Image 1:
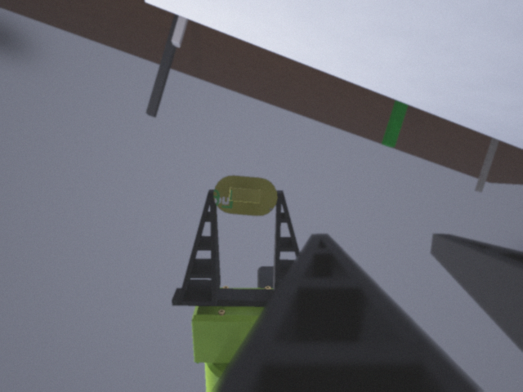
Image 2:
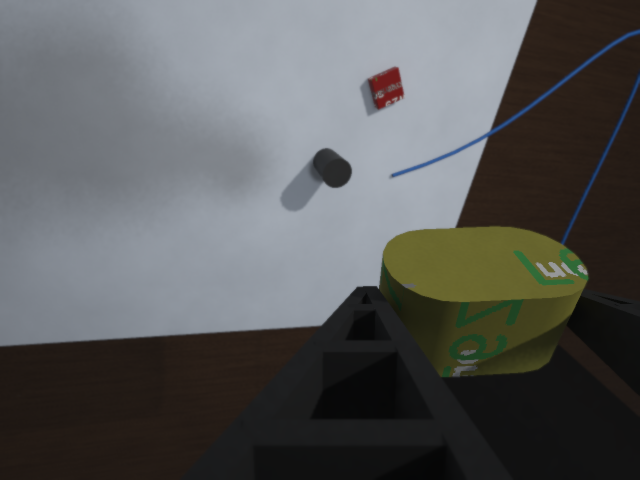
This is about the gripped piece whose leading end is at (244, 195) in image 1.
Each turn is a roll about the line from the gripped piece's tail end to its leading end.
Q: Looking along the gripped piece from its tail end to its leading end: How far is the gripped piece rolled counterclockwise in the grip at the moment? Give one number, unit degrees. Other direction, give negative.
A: 4

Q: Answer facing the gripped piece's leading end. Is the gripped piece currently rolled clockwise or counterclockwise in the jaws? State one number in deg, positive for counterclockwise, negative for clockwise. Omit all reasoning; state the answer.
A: -4

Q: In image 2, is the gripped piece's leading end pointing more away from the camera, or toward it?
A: Away

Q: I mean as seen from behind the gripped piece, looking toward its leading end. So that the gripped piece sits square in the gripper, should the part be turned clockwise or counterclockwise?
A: Clockwise

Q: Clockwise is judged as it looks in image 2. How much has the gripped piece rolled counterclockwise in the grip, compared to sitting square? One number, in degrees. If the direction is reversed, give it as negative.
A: 4
